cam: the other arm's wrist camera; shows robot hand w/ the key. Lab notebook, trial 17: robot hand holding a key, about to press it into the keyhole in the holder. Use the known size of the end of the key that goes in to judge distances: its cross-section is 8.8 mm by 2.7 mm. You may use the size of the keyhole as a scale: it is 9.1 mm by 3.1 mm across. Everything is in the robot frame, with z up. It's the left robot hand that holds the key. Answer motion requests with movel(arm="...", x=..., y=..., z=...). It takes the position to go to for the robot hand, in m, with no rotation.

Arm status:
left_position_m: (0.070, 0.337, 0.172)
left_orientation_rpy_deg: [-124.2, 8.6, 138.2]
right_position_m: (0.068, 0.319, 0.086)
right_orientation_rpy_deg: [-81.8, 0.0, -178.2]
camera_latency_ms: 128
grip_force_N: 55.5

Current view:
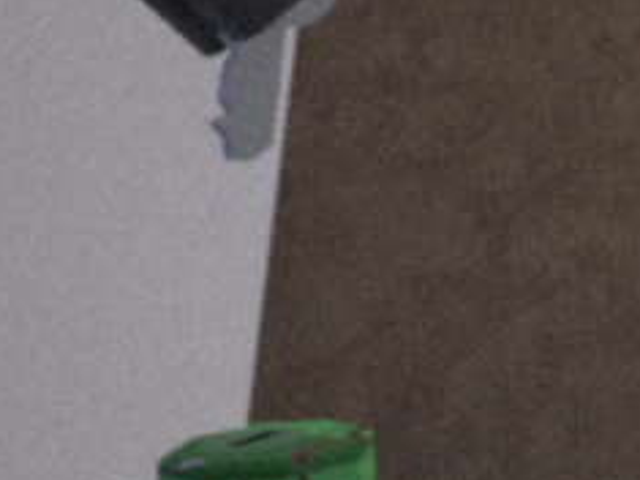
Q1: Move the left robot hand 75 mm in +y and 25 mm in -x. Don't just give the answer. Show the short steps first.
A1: Now at (0.070, 0.337, 0.172)
Move by (-0.025, 0.075, 0.000)
x: 0.070 - 0.025 = 0.045
y: 0.337 + 0.075 = 0.412
z: 0.172 + 0.000 = 0.172
Final answer: movel(arm="left", x=0.045, y=0.412, z=0.172)
